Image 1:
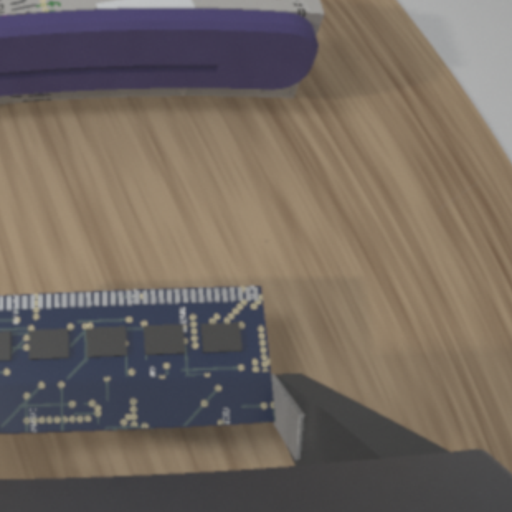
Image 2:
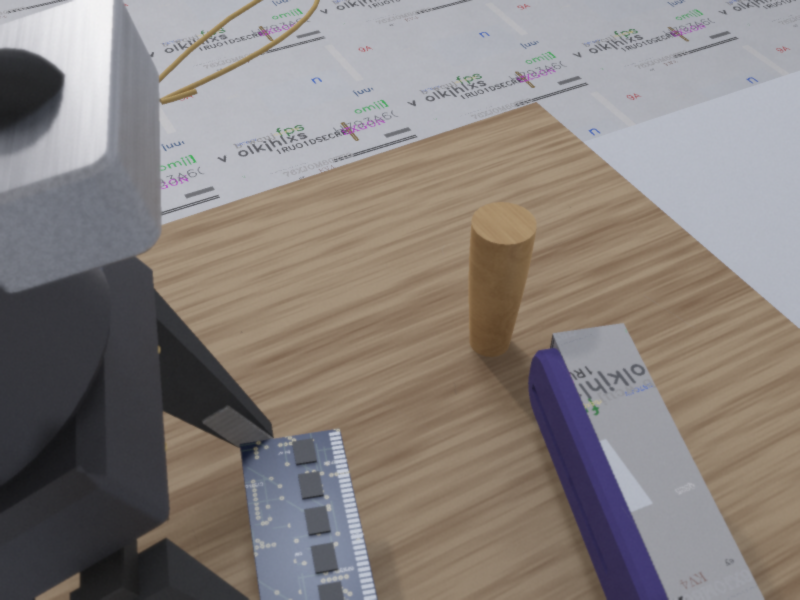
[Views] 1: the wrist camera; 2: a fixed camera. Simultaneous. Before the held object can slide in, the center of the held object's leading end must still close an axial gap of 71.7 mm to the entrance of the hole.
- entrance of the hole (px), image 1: (88, 70)
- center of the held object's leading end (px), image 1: (112, 291)
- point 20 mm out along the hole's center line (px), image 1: (89, 122)
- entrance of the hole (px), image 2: (566, 471)
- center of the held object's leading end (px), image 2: (360, 520)
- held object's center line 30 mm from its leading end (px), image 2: (267, 536)
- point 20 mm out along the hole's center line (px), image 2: (509, 481)
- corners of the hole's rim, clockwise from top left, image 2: (533, 383), (607, 568), (605, 574), (532, 389)
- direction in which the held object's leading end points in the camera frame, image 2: [0.98, -0.13, 0.16]
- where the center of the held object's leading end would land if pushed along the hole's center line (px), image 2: (570, 485)
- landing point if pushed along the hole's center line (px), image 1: (104, 73)
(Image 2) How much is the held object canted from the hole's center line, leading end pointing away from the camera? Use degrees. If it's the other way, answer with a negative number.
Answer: 0
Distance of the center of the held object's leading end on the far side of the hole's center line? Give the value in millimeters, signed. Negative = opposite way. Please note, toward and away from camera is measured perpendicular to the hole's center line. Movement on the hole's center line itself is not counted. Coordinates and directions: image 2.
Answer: -1
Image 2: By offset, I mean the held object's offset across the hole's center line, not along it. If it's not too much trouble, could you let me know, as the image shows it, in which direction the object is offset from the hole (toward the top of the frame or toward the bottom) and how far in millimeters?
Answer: Toward the bottom of the frame, 5 mm
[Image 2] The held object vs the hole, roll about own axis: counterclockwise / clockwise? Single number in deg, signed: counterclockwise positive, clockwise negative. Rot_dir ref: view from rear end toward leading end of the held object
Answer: 0
